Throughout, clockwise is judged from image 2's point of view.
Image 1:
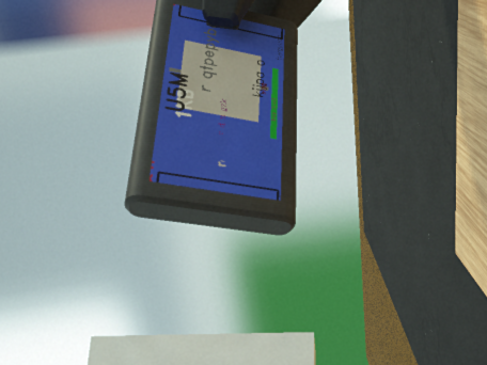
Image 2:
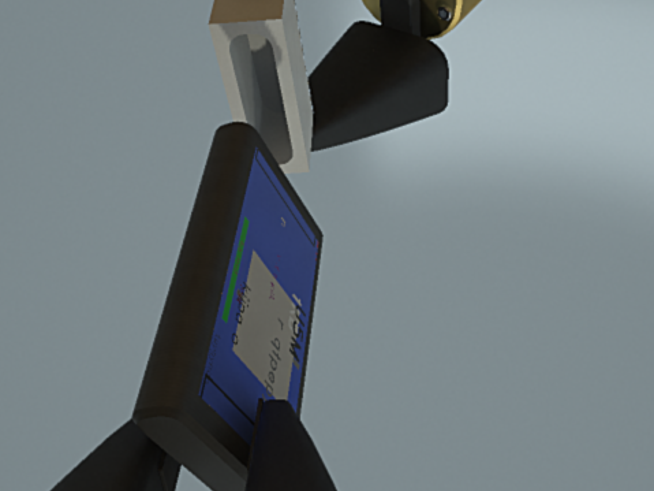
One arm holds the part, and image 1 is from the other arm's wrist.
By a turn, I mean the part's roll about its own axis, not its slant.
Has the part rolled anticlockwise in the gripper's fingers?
yes
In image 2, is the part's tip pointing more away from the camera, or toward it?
away
